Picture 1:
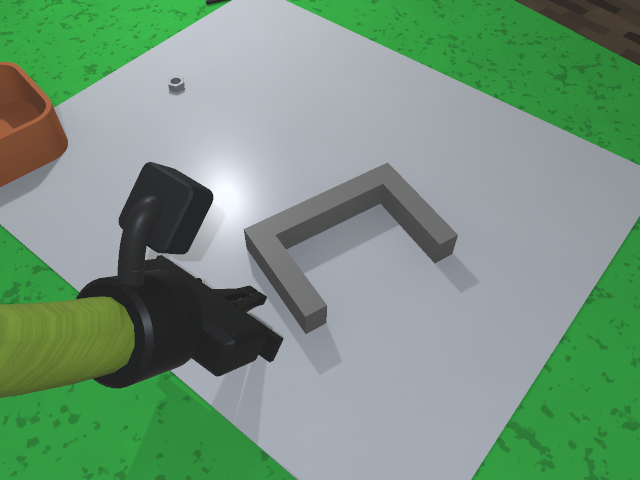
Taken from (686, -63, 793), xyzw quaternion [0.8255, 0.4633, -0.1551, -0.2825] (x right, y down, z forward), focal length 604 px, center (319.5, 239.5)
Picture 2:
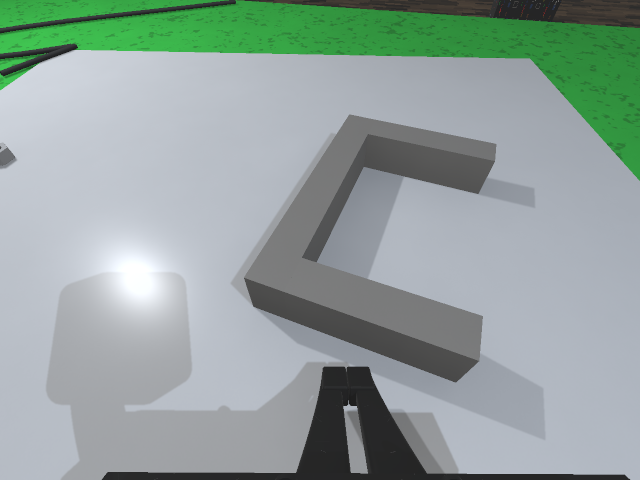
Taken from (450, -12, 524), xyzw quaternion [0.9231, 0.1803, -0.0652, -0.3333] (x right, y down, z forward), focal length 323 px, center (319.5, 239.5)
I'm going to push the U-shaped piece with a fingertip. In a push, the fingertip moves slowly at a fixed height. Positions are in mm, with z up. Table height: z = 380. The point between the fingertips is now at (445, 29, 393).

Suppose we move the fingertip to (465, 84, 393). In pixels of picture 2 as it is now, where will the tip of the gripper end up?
(424, 281)

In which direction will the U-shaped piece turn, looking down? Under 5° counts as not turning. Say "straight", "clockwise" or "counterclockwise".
counterclockwise
